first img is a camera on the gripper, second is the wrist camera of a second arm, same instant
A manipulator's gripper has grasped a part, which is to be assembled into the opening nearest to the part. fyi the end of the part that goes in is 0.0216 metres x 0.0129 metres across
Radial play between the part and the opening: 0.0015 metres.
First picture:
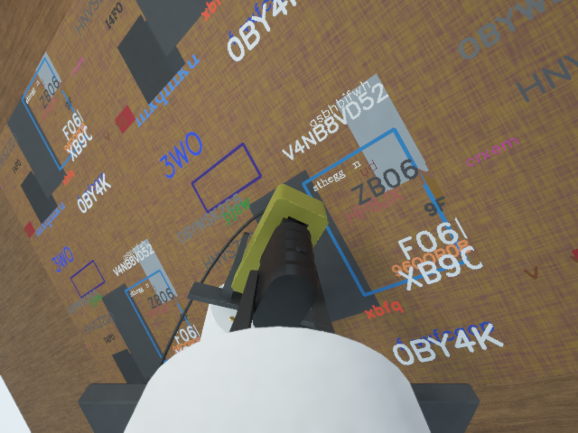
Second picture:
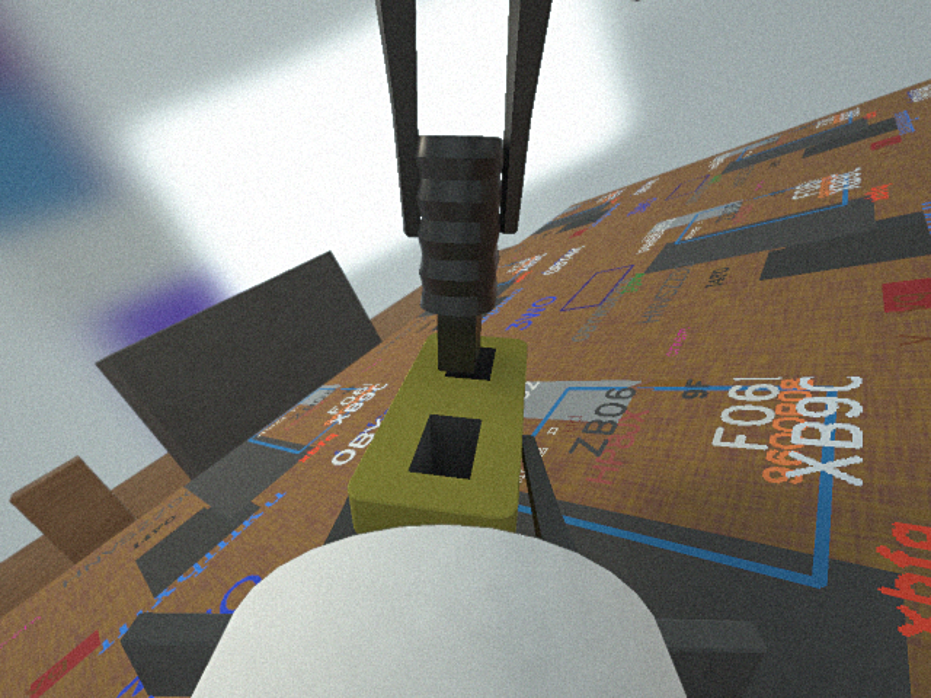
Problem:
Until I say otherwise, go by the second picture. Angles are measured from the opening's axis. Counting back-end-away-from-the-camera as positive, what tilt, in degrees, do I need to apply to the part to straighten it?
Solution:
-3 degrees
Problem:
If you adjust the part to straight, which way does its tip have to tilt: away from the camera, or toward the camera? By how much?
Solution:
Away from the camera, 3 degrees
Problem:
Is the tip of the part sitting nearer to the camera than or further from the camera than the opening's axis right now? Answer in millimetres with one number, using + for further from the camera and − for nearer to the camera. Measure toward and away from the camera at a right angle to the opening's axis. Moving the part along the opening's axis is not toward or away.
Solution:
+0.4
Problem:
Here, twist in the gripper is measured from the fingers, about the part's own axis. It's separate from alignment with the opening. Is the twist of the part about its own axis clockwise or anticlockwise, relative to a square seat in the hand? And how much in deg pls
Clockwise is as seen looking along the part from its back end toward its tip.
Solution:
Clockwise, 24°
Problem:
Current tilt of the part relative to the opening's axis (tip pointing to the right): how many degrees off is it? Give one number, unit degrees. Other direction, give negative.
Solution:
0
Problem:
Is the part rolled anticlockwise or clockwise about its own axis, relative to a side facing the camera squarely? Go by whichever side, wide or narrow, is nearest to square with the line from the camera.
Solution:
Clockwise
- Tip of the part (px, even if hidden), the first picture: [285, 232]
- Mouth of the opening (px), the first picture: [290, 234]
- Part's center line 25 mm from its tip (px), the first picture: [284, 251]
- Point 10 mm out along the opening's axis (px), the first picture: [290, 241]
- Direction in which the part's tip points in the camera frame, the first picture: [0.00, -0.42, 0.91]
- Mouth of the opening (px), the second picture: [472, 361]
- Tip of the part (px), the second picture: [460, 359]
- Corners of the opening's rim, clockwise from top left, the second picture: [456, 344], [496, 348], [489, 380], [444, 376]
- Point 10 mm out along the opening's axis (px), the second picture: [472, 337]
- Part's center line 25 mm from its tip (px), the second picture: [461, 294]
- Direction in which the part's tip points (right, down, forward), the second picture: [-0.02, 0.91, 0.42]
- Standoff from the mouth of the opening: 0.6 mm
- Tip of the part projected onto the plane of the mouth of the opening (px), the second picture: [460, 360]
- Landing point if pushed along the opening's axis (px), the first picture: [285, 232]
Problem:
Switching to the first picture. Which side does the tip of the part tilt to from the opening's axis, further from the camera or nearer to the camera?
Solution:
Further
